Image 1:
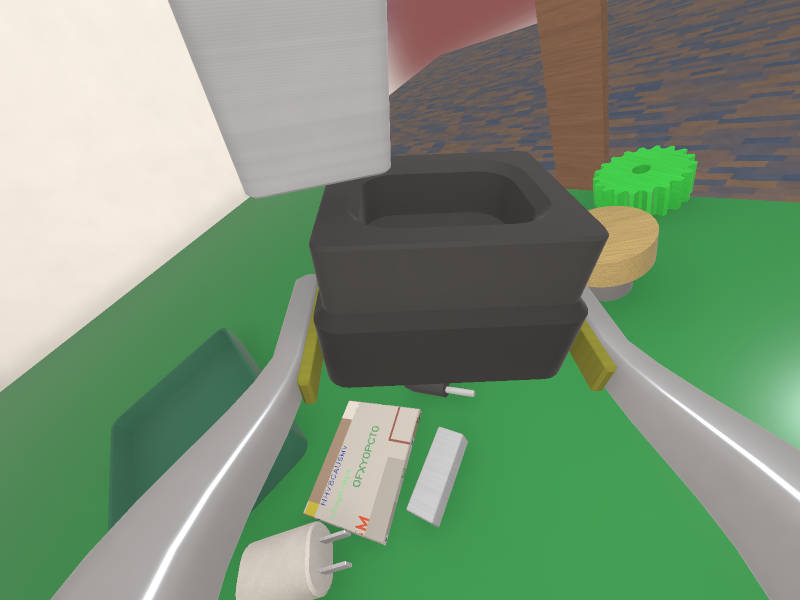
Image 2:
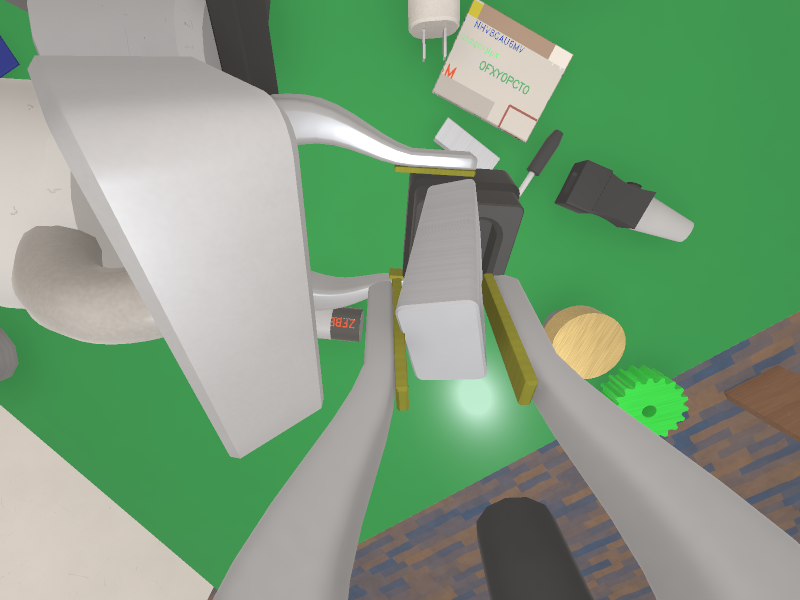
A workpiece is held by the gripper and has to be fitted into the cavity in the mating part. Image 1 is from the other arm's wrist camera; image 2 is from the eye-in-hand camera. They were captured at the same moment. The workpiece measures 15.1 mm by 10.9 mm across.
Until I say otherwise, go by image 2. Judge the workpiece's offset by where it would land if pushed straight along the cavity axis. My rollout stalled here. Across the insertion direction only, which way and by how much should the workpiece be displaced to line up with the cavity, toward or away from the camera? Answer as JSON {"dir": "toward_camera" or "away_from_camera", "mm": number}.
{"dir": "away_from_camera", "mm": 16}
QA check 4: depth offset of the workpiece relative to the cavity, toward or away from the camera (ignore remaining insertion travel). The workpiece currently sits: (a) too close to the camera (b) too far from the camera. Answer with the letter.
a
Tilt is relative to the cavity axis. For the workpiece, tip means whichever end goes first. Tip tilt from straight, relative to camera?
3° away from the camera.
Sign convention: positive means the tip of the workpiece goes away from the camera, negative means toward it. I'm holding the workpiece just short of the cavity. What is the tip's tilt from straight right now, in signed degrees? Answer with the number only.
3
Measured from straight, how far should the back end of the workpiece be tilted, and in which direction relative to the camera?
3°, away from the camera
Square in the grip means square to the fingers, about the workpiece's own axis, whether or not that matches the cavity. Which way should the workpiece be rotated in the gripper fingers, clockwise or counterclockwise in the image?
Clockwise
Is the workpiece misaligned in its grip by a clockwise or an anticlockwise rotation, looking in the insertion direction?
Anticlockwise
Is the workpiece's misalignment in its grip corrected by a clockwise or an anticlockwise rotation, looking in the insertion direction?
Clockwise
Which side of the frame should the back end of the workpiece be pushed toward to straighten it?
Right
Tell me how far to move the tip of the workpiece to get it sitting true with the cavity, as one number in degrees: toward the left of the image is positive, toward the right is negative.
8°
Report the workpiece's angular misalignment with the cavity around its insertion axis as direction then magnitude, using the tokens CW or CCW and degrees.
CCW 17
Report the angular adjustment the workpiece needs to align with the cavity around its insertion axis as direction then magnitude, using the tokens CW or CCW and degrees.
CW 17
